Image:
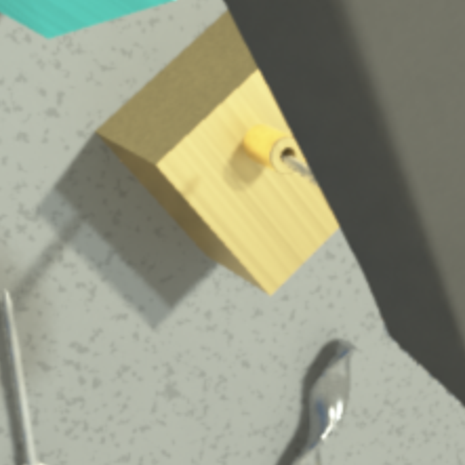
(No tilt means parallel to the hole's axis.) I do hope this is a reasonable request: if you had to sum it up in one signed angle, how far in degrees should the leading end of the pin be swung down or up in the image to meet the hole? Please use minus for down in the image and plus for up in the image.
-4.1°
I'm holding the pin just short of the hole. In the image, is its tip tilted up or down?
Up
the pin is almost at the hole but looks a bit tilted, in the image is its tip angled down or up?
its tip is angled up.
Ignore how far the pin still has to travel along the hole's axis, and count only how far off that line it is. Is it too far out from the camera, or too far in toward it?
Too far in toward the camera, 6.9 mm.
